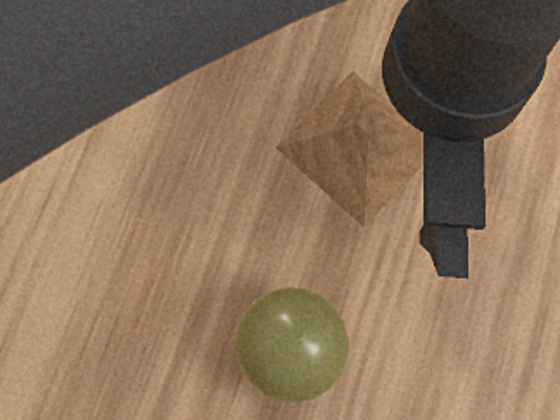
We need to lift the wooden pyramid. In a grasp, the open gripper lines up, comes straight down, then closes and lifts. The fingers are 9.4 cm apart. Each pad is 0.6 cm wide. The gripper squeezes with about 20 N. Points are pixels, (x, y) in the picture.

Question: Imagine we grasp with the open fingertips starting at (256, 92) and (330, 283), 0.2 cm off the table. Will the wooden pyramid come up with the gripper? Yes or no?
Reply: No
